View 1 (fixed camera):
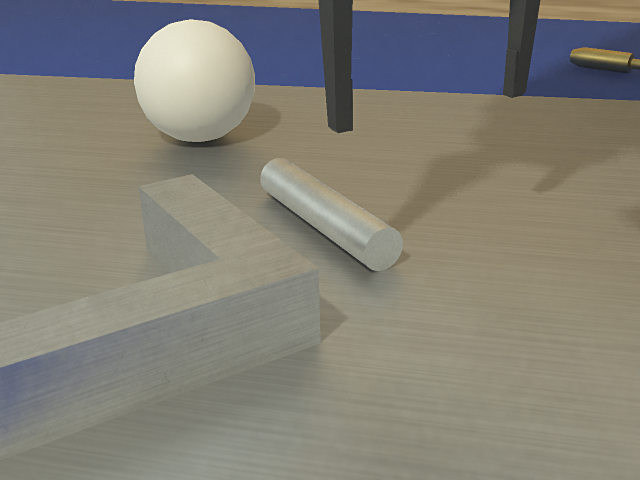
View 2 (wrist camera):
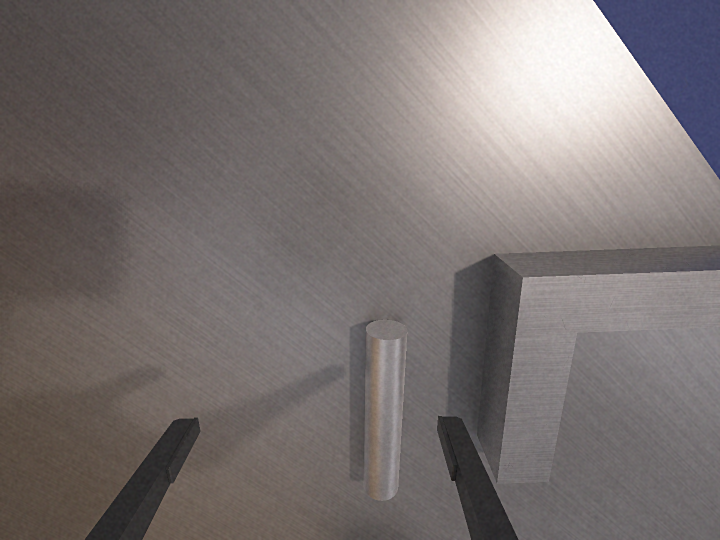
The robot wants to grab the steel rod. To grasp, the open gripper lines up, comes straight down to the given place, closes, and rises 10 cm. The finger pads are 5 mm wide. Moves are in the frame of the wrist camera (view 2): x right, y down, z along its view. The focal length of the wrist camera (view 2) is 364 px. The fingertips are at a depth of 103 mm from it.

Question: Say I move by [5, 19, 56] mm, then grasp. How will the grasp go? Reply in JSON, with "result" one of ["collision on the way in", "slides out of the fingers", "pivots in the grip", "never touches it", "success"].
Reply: {"result": "success"}

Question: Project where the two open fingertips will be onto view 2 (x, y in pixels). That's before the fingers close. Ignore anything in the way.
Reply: [268, 412] and [422, 411]

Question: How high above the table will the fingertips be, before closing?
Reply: 6 mm
